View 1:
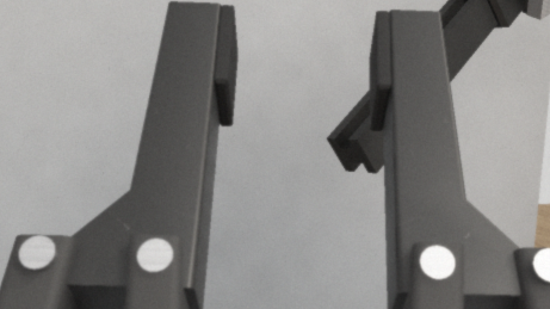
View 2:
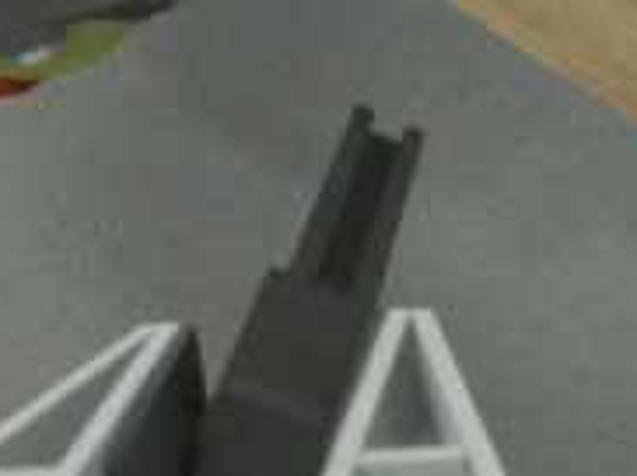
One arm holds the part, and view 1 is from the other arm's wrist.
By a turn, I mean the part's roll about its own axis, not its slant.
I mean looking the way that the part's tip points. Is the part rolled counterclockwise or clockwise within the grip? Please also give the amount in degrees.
29.2 degrees clockwise
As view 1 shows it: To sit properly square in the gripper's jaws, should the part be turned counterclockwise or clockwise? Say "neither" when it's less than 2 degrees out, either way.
clockwise
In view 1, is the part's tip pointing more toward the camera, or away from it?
toward
